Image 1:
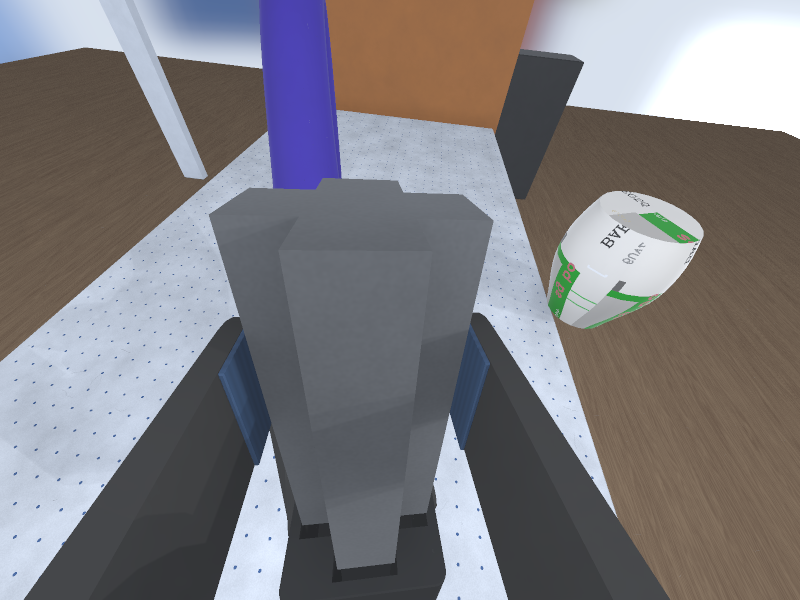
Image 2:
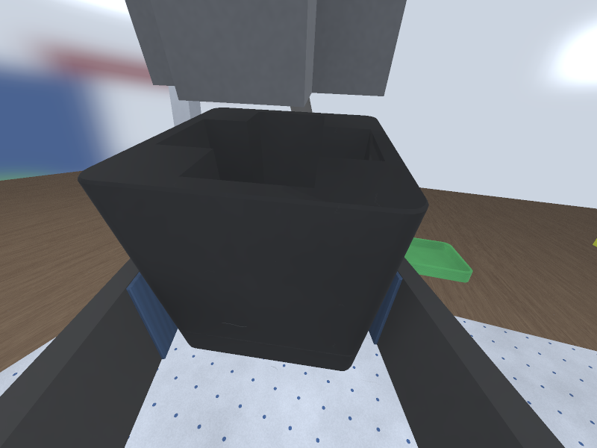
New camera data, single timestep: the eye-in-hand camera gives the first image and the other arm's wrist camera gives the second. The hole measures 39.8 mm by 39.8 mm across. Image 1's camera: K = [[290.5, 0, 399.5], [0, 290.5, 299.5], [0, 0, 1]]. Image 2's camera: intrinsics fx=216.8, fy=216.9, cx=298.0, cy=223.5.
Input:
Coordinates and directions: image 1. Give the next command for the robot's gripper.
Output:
Move the held piece 1.3 mm farther from the camera. Then guide it straight in.
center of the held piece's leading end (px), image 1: [365, 491]
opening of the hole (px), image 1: [364, 499]
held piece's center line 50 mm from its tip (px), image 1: [363, 383]
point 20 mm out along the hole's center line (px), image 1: [364, 468]
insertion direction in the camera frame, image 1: [-0.05, 0.84, 0.54]
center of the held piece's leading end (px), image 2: [273, 84]
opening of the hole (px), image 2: [276, 135]
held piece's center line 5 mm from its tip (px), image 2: [272, 49]
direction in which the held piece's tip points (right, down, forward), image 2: [-0.03, 0.78, 0.63]
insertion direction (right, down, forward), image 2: [-0.03, 0.78, 0.63]
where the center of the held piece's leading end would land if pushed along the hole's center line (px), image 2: [275, 133]
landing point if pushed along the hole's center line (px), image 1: [366, 503]
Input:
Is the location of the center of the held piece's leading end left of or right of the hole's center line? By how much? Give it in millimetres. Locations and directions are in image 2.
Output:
left, 0.1 mm
